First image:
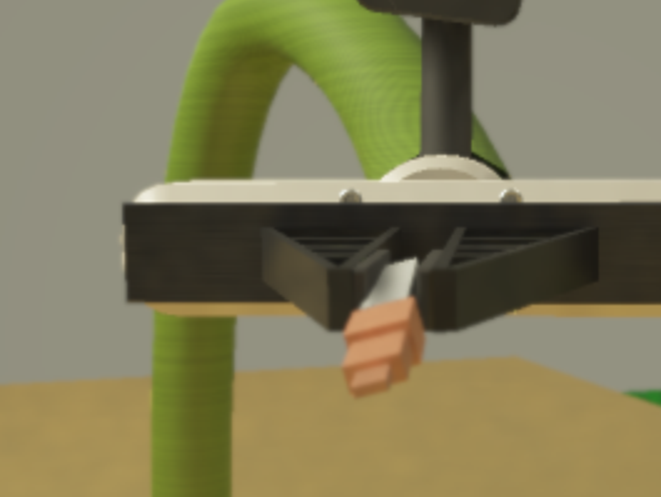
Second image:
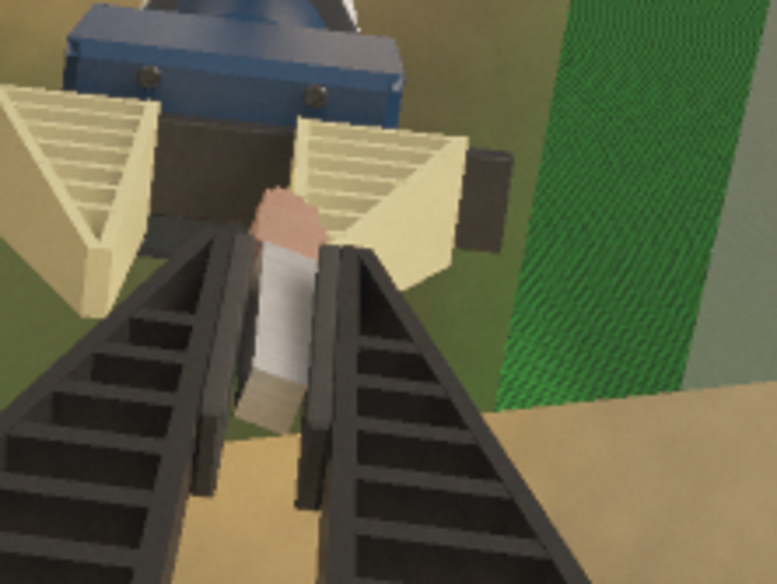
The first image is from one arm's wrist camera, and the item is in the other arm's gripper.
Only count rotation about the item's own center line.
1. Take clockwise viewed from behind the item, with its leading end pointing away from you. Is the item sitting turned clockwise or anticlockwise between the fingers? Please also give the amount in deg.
15° clockwise
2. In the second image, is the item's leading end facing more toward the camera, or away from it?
Away
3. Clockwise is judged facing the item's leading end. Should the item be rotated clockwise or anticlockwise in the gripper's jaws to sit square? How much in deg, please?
15° clockwise
